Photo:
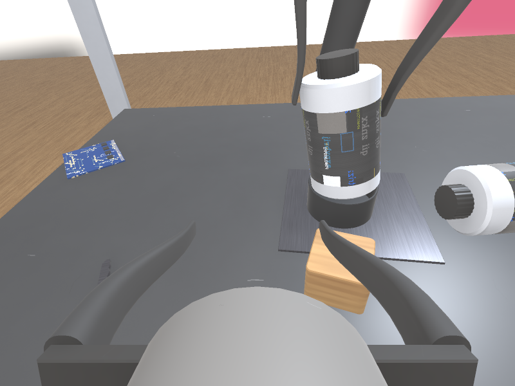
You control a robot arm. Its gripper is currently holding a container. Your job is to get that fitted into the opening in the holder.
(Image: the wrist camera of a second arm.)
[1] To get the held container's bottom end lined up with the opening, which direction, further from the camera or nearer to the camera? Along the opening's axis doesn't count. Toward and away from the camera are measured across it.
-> further

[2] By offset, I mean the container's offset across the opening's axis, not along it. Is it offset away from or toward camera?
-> Toward

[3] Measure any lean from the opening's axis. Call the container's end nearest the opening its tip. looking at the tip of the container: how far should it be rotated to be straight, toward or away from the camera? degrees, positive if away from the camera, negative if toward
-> +2°

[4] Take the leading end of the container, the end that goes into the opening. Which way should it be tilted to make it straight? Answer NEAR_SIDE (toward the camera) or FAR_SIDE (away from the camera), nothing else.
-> FAR_SIDE

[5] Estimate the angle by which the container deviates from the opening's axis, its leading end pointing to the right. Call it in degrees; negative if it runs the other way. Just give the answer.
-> +10

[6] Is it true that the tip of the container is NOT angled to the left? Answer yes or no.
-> yes
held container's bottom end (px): (344, 182)
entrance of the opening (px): (342, 182)
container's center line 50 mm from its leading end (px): (340, 122)
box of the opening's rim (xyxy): [310, 165, 376, 203]
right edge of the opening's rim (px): (376, 187)
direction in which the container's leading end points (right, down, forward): [0.21, 0.83, 0.52]
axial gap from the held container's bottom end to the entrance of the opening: 6.1 mm
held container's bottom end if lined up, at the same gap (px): (343, 176)
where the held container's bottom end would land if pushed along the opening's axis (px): (343, 188)
